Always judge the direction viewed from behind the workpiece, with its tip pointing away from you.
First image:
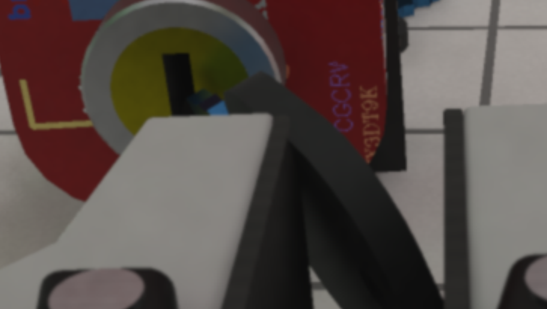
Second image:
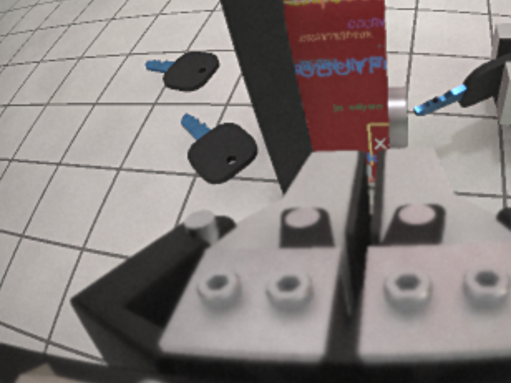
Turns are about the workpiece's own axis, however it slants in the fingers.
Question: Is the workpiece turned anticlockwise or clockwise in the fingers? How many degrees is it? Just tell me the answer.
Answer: 19° anticlockwise

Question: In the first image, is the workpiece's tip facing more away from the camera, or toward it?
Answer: Away

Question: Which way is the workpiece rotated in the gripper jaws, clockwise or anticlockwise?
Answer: Anticlockwise
